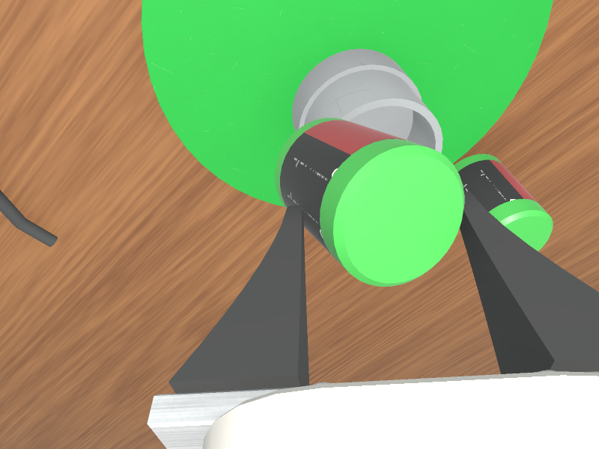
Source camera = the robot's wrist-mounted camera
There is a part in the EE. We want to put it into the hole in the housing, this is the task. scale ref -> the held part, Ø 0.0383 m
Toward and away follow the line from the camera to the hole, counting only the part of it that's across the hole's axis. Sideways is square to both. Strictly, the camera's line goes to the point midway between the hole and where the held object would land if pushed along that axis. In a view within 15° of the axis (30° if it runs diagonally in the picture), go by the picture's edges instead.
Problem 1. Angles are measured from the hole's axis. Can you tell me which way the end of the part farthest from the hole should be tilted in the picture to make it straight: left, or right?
Left
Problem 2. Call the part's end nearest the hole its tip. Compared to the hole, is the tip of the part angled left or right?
Left.
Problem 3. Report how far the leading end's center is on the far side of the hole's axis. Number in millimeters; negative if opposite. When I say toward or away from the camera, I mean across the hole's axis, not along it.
-16.3
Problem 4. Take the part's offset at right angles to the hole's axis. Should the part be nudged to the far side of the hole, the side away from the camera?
Yes
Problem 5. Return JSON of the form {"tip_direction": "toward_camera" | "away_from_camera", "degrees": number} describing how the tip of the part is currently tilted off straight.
{"tip_direction": "away_from_camera", "degrees": 14}
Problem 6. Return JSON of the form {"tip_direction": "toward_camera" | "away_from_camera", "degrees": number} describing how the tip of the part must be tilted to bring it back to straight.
{"tip_direction": "toward_camera", "degrees": 14}
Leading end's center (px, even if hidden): [324, 171]
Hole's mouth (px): [379, 159]
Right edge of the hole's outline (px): [434, 133]
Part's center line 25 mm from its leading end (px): [355, 190]
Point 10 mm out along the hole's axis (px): [387, 174]
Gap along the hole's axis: 12.8 mm
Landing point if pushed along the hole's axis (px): [317, 152]
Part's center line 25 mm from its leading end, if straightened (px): [341, 216]
